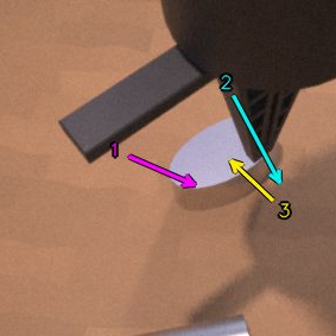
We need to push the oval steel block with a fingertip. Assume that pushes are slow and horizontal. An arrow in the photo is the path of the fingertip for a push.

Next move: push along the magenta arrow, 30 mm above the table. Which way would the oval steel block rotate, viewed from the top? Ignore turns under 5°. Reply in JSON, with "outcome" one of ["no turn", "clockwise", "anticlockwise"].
{"outcome": "anticlockwise"}
